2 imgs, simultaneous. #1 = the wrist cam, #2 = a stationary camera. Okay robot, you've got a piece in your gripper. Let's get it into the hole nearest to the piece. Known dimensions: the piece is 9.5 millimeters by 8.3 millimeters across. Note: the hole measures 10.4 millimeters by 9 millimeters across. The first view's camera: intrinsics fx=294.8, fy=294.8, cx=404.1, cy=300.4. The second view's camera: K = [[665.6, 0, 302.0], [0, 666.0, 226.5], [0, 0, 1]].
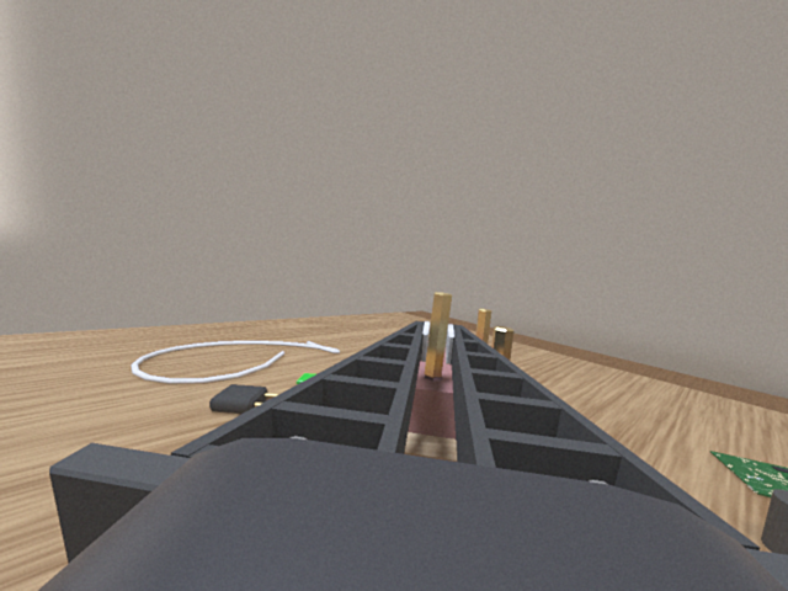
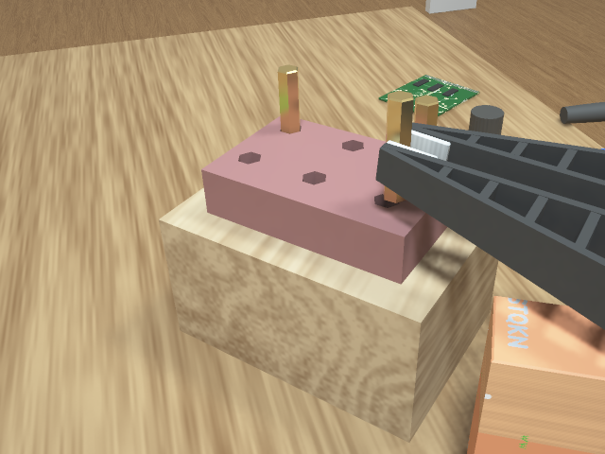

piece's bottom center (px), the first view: [432, 374]
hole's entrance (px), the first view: [433, 377]
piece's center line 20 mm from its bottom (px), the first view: [438, 334]
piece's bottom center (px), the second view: [395, 197]
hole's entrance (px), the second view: [386, 200]
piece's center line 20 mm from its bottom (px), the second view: [397, 148]
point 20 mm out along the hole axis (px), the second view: [389, 152]
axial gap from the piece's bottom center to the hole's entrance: 2.6 mm
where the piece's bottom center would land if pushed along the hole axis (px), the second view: [394, 203]
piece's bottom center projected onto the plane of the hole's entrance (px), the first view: [432, 379]
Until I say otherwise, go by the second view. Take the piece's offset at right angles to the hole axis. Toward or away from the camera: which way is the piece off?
Toward the camera
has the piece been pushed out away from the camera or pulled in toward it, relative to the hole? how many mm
pulled in toward the camera, 2.0 mm
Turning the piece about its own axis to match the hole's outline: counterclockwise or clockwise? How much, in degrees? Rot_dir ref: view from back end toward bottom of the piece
0.8° clockwise
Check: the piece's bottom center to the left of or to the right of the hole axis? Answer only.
right
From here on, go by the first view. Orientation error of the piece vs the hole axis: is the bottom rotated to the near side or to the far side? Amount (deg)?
0.9° to the near side
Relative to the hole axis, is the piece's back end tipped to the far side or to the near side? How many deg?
0.9° to the far side
